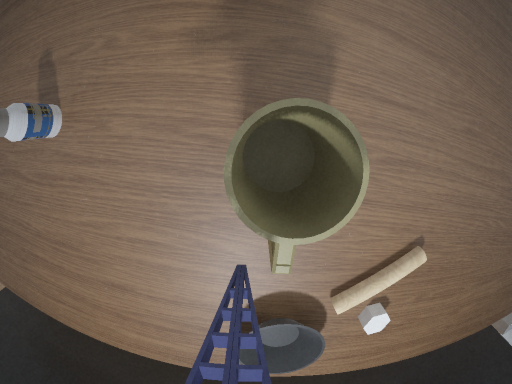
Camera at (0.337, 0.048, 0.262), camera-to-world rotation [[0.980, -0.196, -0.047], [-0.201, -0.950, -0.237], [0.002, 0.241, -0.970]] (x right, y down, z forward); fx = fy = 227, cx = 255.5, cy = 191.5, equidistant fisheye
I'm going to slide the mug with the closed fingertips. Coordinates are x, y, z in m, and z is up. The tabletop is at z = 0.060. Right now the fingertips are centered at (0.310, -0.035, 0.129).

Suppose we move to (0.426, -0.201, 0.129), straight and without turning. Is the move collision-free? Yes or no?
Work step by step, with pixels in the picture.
Path of the gripper's tip: (241, 267) to (376, 356)
Height above the table: 0.069 m to 0.069 m
Nothing is in the way.
Answer: Yes
